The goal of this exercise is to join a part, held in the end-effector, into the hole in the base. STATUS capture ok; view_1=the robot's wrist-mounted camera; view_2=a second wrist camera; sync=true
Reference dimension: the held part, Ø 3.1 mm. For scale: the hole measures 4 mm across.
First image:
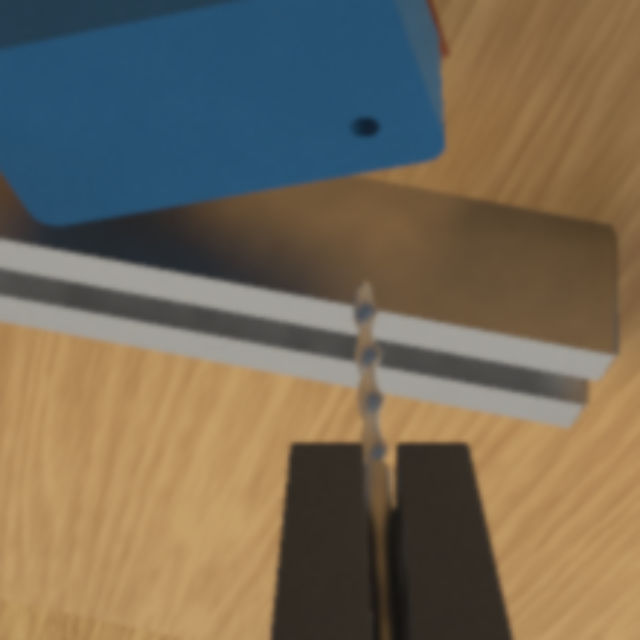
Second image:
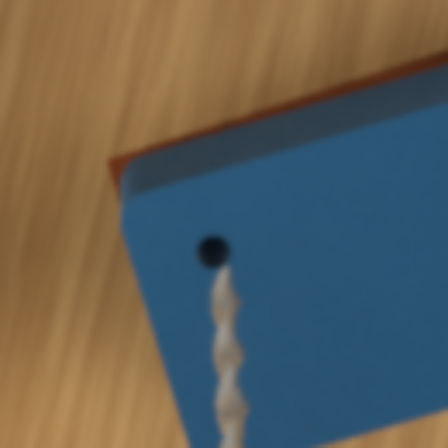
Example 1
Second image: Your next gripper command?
Tilt the part's rear end 4° right and 19° toward the camera, pivoting on its leading end. Shift the part 1 mm left and 4 mm away from the camera. Then guide it straight in.
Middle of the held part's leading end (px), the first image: (364, 291)
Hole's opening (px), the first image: (364, 127)
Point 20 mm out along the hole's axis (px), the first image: (366, 253)
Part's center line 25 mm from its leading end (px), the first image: (373, 433)
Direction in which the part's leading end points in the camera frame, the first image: [0.00, -0.46, 0.89]
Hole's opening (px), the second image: (213, 252)
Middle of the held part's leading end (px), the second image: (225, 278)
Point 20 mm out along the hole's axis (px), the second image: (222, 306)
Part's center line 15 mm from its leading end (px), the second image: (230, 373)
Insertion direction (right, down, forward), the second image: [-0.02, -0.14, 0.99]
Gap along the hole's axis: 23 mm
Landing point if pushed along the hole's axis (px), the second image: (214, 219)
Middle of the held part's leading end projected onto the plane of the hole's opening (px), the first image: (363, 146)
